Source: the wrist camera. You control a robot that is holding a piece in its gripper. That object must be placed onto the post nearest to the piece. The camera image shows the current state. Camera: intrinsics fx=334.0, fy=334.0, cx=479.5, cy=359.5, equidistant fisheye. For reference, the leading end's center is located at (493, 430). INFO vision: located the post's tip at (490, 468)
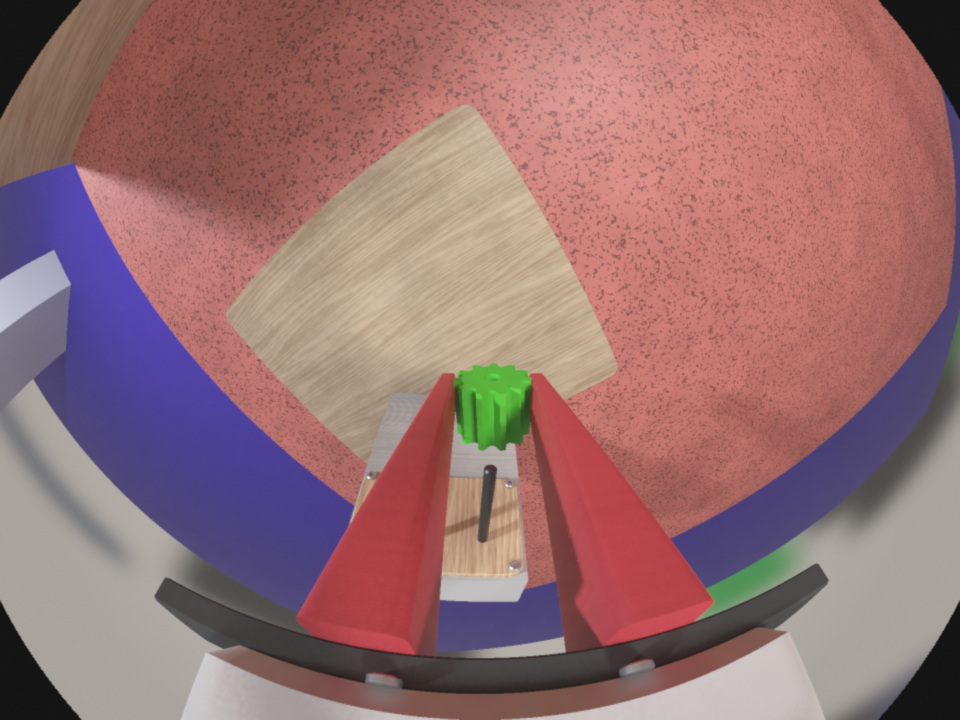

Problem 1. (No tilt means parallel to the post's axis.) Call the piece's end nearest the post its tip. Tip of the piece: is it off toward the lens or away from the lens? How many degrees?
Toward the lens, 10.1°

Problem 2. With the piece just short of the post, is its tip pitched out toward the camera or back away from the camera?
Out toward the camera

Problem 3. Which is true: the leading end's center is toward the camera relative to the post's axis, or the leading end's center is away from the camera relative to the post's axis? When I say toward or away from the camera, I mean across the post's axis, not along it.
toward

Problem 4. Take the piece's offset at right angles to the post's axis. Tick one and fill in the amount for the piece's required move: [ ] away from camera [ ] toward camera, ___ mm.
Away from camera, 4 mm

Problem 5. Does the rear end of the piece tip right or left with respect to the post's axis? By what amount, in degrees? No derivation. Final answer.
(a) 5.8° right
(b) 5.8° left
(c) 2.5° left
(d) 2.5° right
b

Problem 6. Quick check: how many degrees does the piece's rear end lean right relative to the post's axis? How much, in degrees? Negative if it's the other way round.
-5.8

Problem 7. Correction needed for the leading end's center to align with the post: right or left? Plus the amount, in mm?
right, 1 mm
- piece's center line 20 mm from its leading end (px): (492, 382)
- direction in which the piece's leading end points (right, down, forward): [0.03, 0.93, 0.35]
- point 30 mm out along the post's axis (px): (496, 417)
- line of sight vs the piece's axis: 57.1°
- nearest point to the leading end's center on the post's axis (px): (495, 424)
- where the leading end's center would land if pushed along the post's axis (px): (488, 474)
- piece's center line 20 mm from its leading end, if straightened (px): (497, 388)
